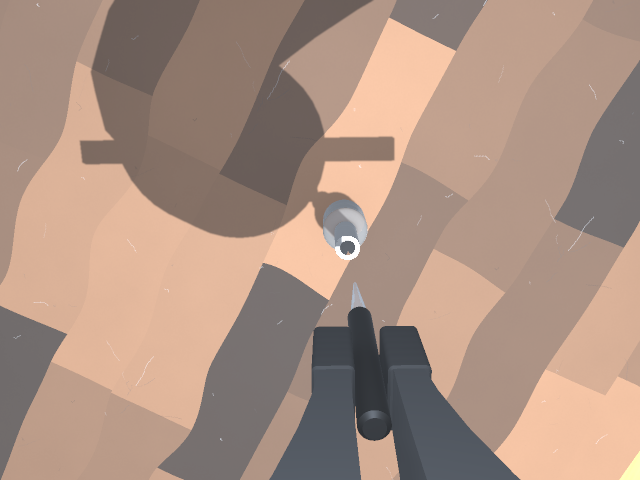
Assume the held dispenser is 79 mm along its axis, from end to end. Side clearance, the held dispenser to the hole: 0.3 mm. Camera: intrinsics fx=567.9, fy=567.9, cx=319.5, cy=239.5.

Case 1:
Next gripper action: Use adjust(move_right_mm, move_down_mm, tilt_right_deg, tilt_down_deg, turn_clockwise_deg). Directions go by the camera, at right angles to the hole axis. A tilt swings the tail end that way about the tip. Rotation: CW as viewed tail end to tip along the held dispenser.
adjust(-1.4, -4.2, 0, -2, 0)
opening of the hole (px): x=347, y=247
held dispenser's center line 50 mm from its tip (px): x=364, y=356
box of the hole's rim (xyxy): [340, 240, 355, 255]
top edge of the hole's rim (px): x=347, y=240
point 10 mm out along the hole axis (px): x=348, y=254
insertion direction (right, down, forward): [0.01, -0.23, 0.97]
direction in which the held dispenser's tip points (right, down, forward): [0.01, -0.27, 0.96]
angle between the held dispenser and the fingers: 0 degrees
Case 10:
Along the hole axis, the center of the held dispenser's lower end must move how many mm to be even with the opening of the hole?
Hard to tell when looking along the axis: about 15 to 37 mm. A side view would settle it.
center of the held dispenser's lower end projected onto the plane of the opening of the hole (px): x=351, y=258
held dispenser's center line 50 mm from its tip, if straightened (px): x=364, y=348
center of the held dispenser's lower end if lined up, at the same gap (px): x=350, y=271
